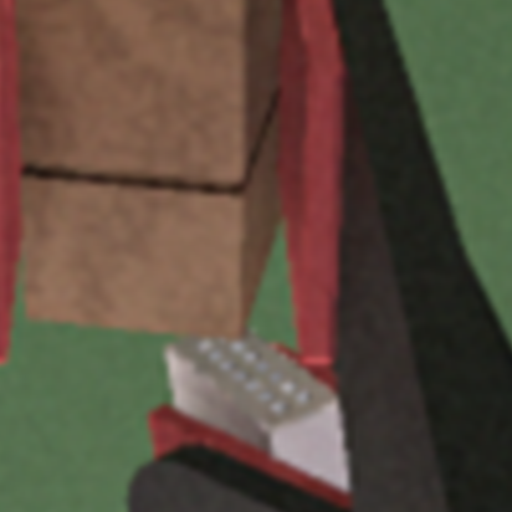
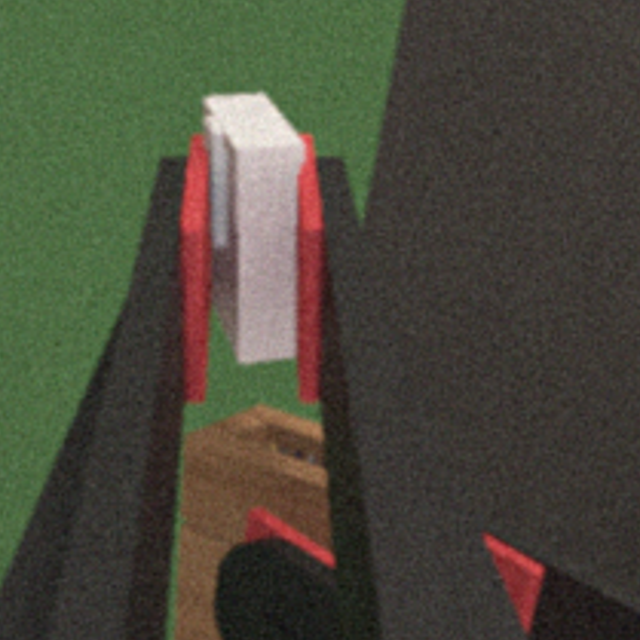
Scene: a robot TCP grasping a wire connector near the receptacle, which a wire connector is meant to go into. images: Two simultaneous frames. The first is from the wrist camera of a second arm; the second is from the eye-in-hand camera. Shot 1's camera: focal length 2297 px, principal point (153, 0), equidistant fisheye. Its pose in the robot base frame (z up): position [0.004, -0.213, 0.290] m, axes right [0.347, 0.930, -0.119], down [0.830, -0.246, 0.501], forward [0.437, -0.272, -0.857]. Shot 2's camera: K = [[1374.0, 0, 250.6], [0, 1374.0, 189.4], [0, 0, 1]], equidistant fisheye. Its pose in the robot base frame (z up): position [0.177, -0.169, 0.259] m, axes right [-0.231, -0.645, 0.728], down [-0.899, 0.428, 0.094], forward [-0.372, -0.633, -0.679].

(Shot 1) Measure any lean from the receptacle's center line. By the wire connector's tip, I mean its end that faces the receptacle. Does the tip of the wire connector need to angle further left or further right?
Further right
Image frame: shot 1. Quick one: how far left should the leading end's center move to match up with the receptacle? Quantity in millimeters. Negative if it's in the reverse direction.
6
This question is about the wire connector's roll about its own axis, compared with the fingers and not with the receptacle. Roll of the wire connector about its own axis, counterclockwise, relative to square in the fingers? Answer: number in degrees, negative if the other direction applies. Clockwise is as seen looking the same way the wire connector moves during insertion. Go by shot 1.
12
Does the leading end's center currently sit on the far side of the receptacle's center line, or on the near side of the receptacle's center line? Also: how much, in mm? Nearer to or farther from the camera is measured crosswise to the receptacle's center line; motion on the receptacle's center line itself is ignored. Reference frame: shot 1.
far side, 5 mm
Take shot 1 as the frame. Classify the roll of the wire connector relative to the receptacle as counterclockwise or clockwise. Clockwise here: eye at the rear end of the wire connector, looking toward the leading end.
clockwise
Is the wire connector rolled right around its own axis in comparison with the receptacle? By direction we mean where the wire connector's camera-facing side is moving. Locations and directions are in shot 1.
yes
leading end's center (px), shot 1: (252, 371)
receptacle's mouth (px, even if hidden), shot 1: (171, 235)
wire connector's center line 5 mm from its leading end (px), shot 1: (261, 426)
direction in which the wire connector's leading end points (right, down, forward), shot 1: [-0.16, -0.92, -0.35]
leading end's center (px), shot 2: (251, 327)
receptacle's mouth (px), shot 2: (307, 448)
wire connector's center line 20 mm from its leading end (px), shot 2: (251, 160)
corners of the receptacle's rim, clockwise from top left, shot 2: (232, 435), (266, 421), (385, 461), (352, 479)
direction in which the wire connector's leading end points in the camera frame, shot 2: [0.00, 0.94, 0.35]
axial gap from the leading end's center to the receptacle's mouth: 15 mm
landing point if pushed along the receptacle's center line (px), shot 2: (243, 446)
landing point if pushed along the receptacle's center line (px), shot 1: (253, 203)
